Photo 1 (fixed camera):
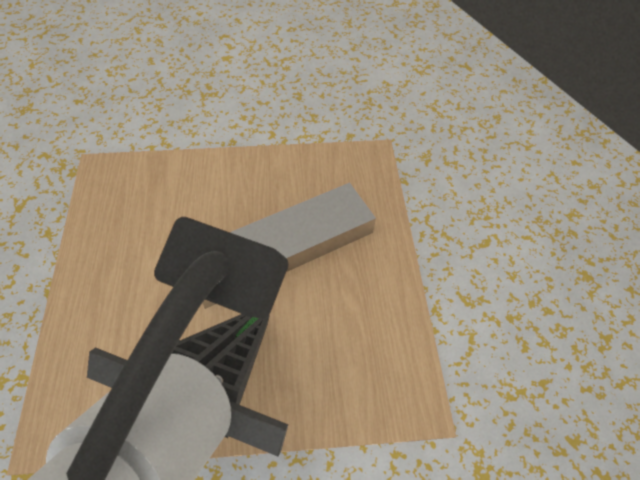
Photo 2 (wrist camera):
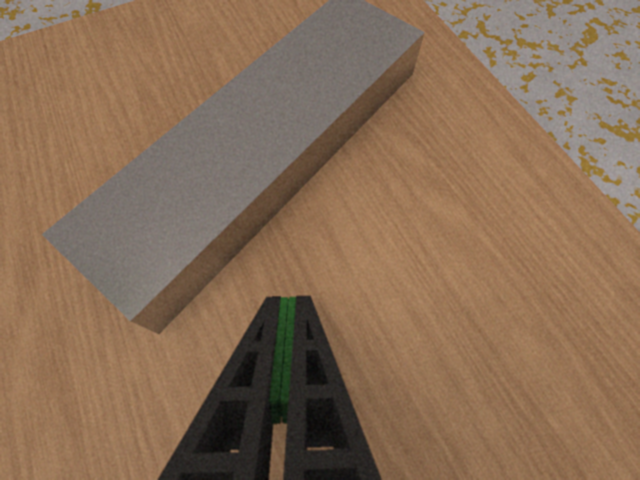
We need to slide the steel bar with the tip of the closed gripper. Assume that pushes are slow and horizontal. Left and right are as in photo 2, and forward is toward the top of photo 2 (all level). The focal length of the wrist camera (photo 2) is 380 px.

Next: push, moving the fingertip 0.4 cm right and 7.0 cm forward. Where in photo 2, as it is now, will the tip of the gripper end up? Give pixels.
[306, 128]

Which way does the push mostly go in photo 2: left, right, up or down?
up

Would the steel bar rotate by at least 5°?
Yes
